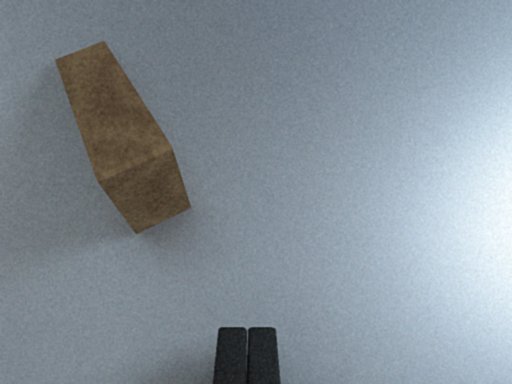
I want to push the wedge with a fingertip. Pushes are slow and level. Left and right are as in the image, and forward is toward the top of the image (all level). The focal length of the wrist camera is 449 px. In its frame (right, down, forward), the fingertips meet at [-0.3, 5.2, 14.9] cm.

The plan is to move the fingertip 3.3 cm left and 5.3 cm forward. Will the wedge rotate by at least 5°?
No

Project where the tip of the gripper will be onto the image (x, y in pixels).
[159, 201]

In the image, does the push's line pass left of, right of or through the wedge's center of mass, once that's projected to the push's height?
Through it
